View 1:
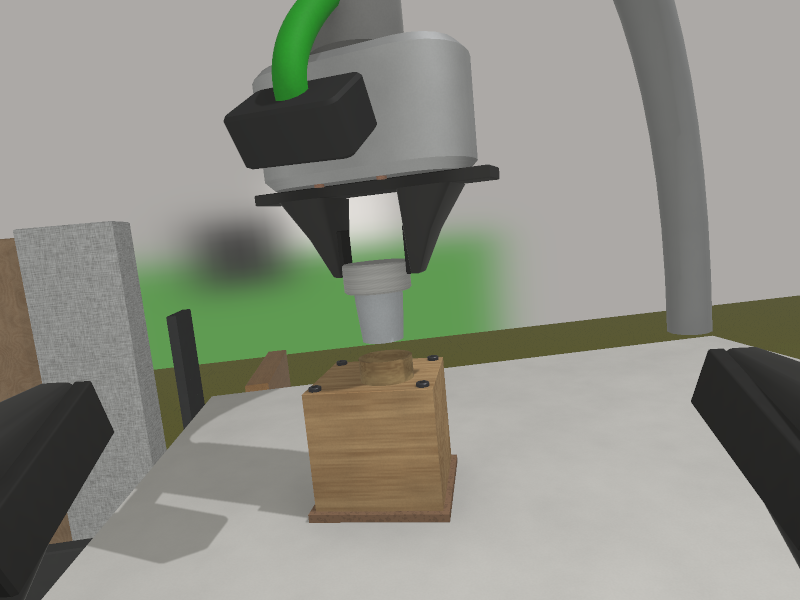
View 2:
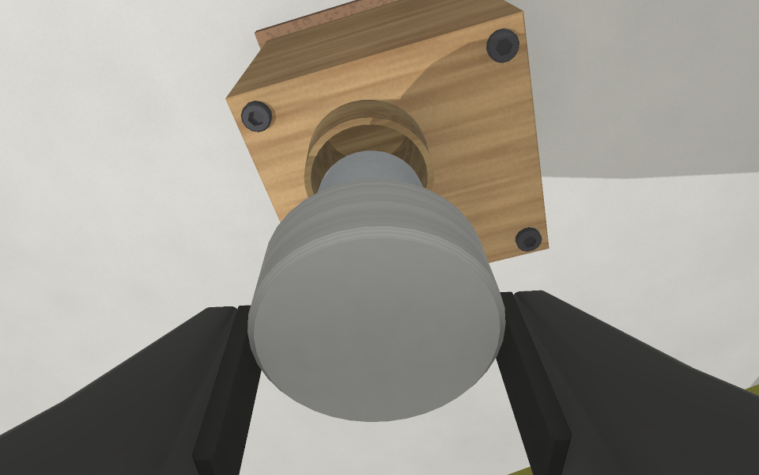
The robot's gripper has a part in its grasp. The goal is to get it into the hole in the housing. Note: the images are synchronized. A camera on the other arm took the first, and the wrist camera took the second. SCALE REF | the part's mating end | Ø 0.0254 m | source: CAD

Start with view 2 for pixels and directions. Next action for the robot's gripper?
It's lined up and straight, so slide it straight in.
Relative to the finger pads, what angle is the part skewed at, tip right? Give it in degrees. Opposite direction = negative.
0.0
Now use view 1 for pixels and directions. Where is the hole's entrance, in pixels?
[385, 356]
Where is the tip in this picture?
[383, 339]
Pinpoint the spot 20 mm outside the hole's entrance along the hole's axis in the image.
[381, 319]
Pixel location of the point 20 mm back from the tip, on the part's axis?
[379, 302]
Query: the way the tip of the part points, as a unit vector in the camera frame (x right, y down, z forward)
[0.09, 0.99, 0.14]
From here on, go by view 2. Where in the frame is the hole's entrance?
[369, 180]
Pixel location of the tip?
[370, 200]
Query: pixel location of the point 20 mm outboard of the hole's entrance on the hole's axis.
[371, 227]
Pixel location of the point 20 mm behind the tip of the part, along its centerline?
[373, 253]
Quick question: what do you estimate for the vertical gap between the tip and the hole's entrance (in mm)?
9
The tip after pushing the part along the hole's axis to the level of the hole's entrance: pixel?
[369, 180]
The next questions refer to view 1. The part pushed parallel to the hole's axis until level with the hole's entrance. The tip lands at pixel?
[384, 356]
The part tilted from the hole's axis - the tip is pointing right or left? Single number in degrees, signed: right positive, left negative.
+0.1
